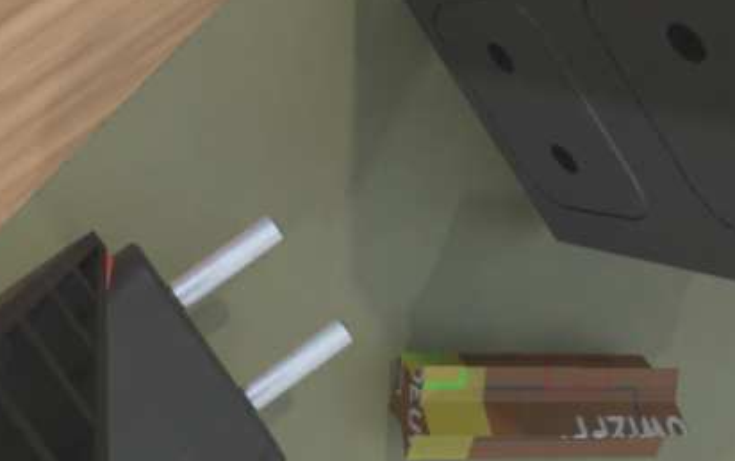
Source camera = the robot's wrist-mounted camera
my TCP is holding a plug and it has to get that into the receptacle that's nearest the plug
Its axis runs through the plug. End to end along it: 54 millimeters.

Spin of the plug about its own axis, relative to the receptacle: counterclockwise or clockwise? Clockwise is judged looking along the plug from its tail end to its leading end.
clockwise
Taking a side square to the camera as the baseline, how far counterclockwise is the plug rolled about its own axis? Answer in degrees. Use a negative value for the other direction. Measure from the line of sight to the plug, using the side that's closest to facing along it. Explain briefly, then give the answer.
Across its leading end, its midline runs from (269,213) to (354,338)
Square to the camera, that would run from (266,212) to (360,342)
So it's rolled about 21° clockwise
Answer: -21
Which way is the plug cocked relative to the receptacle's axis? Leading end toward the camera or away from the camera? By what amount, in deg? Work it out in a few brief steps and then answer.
If it were straight, the plug would be seen about 80° from end-on
It's seen about 86° from end-on
Its tail end leans 86 - 80 = 6° away from the camera, so its leading end points toward the camera
Answer: 6° toward
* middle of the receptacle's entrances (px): (532,108)
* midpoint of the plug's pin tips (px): (312,276)
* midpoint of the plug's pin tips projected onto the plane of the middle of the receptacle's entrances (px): (534,108)
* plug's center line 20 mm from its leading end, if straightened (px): (203,359)
